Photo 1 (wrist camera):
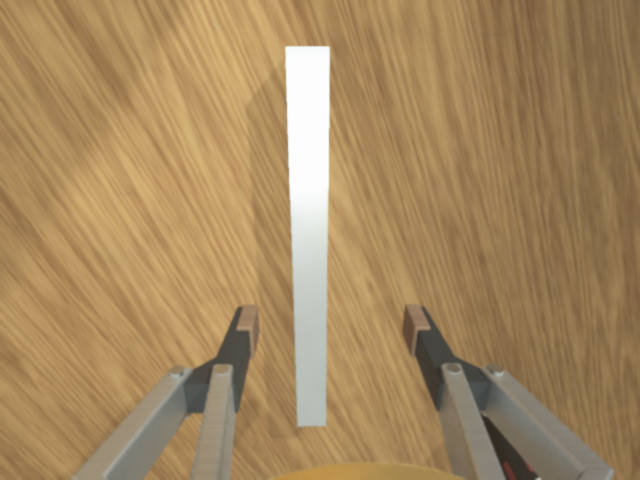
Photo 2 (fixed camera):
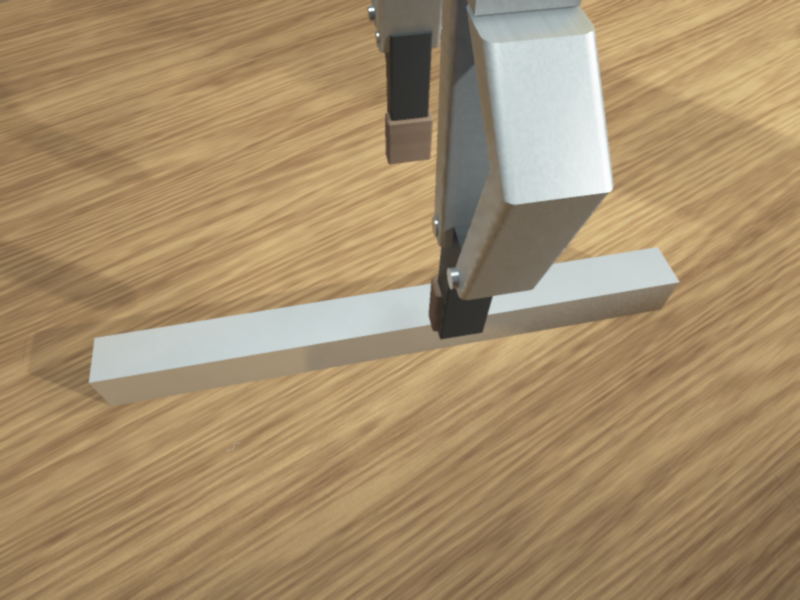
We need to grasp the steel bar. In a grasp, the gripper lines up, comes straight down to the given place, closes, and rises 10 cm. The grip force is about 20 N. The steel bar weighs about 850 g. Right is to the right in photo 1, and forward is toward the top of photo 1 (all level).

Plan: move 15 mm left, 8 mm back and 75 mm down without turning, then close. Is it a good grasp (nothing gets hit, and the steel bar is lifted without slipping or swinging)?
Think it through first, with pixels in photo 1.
Open fingertips: (251, 262) and (353, 262)
Their height above the table: 4 mm
Way in: clear.
The fingers overlap it by 17 mm from their tips.
Width at the pads: 20 mm
Once gripped, the pads press on it head-on.
Weight: about 850 g
Center of mass: (310, 267), 1 mm horizontally from the middle of where it's gripped
The pads can hold that.
Answer: Yes

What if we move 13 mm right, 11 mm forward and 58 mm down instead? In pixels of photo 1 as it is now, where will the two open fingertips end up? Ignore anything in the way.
(291, 245) and (404, 246)

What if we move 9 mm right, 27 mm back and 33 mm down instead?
(284, 325) and (401, 325)
